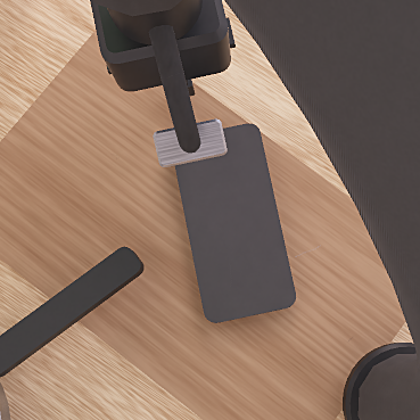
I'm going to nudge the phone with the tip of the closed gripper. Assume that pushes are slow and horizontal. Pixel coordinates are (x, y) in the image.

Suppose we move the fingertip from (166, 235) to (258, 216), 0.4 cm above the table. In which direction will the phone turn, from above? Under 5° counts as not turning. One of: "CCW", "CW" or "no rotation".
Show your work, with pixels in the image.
In the image, it goes mostly right.
The center of mass is at (232, 221).
The push's line passes through the center of mass.
Pushing right, through the center of mass, slides it with almost no turn.
Answer: no rotation
